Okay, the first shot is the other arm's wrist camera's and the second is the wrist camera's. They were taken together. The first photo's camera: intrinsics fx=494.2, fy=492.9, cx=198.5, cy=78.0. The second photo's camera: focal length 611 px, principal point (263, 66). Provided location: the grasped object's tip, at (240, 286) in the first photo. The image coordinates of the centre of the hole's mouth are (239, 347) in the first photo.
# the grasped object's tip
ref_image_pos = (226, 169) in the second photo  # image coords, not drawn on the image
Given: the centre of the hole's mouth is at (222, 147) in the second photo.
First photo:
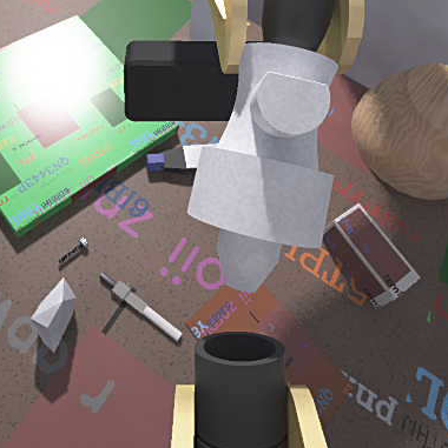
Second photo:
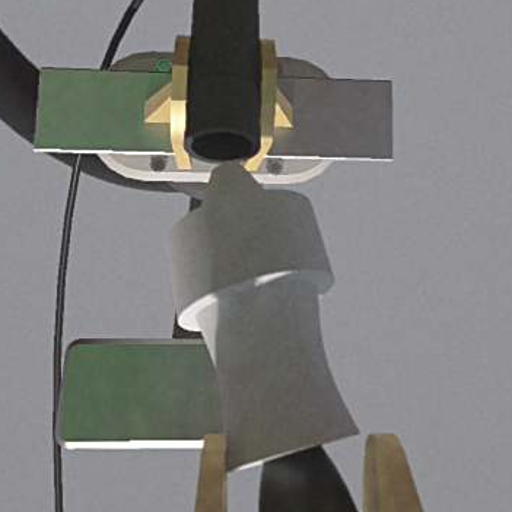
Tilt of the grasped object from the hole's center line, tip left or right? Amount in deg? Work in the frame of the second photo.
left, 13 degrees

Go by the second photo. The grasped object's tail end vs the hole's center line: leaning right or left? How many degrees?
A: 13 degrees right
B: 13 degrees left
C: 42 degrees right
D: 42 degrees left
A

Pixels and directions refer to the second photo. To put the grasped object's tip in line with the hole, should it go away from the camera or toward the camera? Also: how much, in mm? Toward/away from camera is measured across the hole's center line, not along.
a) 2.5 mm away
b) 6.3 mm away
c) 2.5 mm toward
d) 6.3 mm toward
b

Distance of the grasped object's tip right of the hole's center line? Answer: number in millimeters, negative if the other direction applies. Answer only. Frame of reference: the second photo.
0.9
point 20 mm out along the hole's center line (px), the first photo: (237, 218)
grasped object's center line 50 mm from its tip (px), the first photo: (295, 19)
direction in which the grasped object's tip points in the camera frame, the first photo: [-0.23, 0.96, -0.16]
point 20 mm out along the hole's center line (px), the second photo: (219, 254)
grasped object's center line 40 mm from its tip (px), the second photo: (288, 436)
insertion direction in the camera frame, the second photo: [-0.01, -0.82, 0.57]
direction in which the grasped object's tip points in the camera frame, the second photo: [-0.24, -0.80, 0.55]
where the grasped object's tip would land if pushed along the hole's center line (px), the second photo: (227, 130)
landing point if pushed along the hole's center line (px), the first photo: (240, 333)

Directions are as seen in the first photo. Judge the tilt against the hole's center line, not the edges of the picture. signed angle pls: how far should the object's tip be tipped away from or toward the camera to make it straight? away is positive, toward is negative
+2°
